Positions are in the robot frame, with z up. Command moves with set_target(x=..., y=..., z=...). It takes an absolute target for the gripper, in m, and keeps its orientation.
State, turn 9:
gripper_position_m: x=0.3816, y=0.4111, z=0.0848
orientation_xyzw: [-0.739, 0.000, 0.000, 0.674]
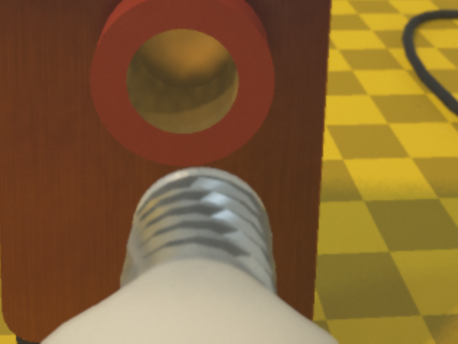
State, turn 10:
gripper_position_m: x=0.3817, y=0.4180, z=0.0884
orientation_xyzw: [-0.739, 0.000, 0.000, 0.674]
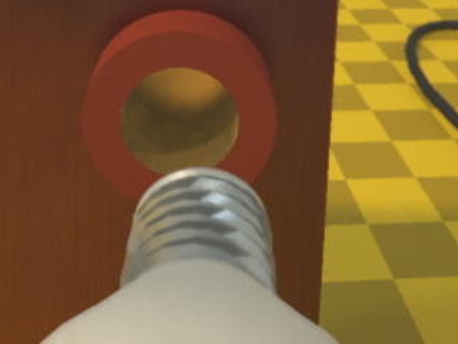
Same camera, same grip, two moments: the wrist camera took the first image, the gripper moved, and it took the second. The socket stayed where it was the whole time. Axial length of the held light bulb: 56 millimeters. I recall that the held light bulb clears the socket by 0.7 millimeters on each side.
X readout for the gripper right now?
0.3817 m
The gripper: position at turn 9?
x=0.3816, y=0.4111, z=0.0848
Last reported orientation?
[-0.739, 0.000, 0.000, 0.674]
